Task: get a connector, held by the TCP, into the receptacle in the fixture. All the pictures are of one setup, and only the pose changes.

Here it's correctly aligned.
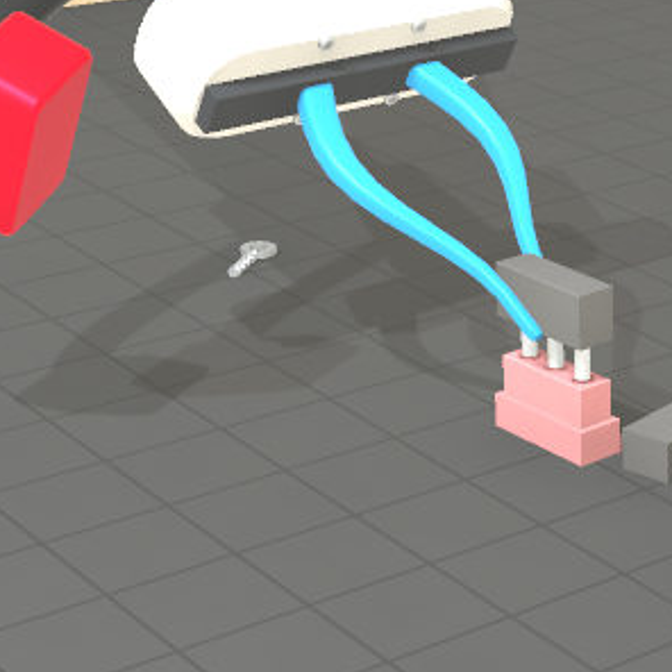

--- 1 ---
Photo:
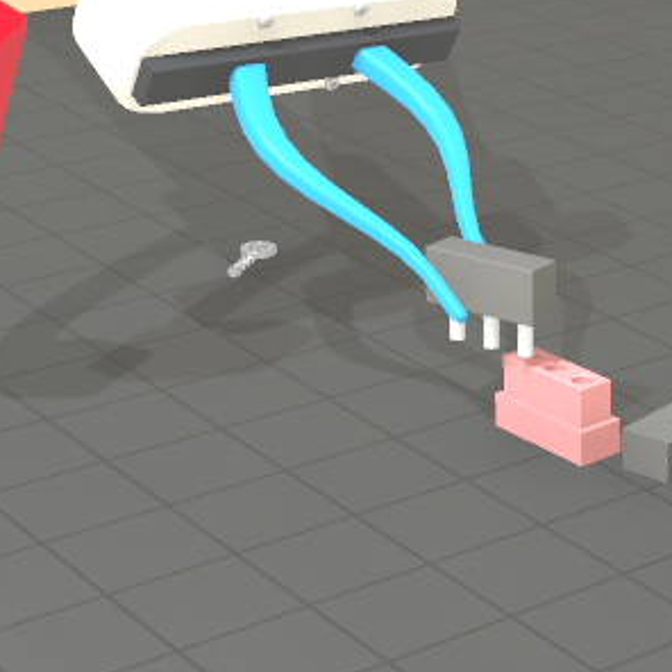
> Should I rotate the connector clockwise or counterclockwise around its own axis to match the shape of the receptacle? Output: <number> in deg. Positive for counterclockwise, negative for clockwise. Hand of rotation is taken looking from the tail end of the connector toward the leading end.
-17
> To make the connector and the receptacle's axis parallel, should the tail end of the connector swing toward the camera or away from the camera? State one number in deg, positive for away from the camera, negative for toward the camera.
-2
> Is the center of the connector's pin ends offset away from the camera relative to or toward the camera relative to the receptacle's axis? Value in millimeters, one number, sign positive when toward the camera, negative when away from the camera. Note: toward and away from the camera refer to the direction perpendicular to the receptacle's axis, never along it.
-7

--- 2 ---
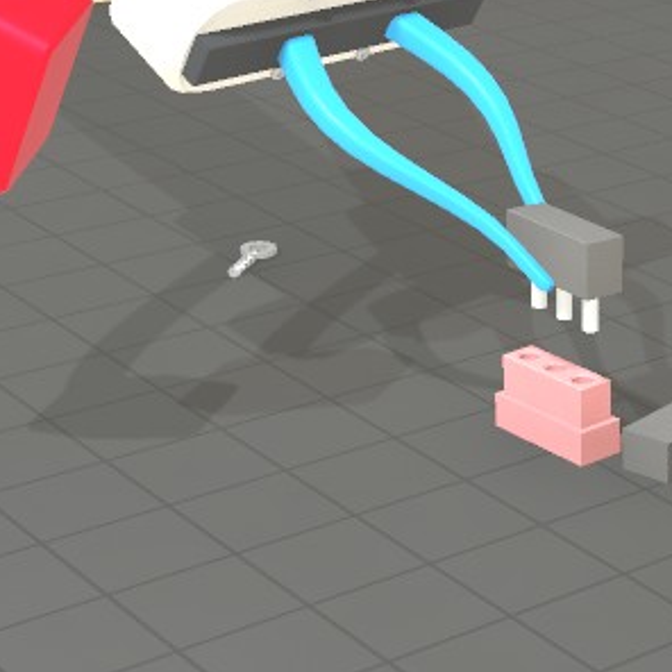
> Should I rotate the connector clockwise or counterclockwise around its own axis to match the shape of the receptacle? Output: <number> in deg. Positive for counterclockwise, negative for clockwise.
+3
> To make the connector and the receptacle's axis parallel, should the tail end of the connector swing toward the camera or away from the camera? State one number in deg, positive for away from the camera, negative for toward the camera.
-1
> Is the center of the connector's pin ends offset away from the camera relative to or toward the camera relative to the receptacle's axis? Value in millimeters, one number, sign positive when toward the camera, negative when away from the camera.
+7

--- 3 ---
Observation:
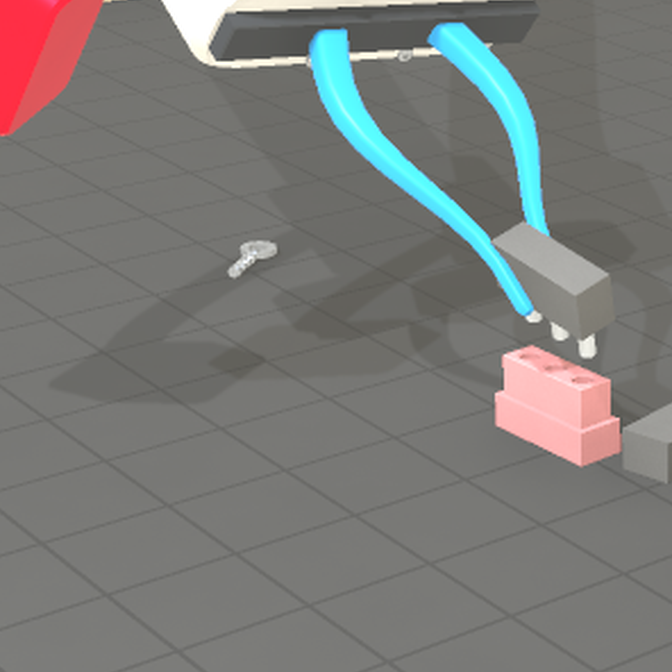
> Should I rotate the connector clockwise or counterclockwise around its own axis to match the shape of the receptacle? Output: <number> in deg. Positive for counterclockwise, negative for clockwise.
0
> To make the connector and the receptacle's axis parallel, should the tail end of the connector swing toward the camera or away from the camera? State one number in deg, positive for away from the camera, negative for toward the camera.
+18
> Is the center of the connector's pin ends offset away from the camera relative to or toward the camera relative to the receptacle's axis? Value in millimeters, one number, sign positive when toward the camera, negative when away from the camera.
+1
